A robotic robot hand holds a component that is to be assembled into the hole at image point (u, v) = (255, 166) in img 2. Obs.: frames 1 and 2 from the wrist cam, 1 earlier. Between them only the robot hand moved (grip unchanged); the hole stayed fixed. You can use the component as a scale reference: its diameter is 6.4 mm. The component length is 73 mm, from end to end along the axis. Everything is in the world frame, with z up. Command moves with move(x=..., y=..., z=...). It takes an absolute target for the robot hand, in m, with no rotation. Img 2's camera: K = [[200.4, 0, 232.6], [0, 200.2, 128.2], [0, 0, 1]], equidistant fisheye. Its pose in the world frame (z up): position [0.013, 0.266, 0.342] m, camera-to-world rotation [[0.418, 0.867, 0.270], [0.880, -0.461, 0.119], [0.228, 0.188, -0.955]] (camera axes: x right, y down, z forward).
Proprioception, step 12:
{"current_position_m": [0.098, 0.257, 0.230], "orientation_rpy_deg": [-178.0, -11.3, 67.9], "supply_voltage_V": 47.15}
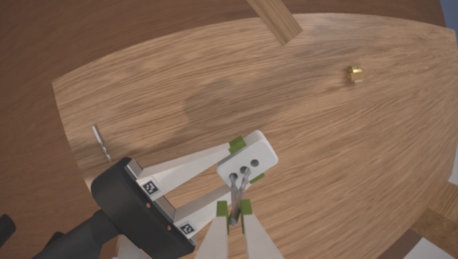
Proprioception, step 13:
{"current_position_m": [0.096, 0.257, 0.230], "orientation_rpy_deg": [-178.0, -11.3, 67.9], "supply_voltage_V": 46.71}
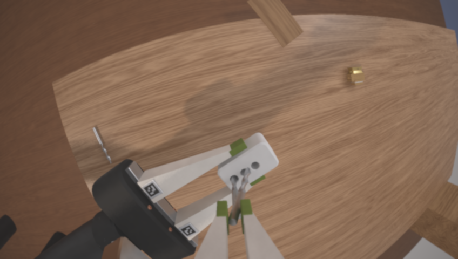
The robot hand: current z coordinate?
0.230 m
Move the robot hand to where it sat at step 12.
move(x=0.098, y=0.257, z=0.230)
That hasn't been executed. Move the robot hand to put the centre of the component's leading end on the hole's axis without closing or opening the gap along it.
move(x=0.095, y=0.264, z=0.232)
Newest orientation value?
[-178.0, -11.3, 67.9]
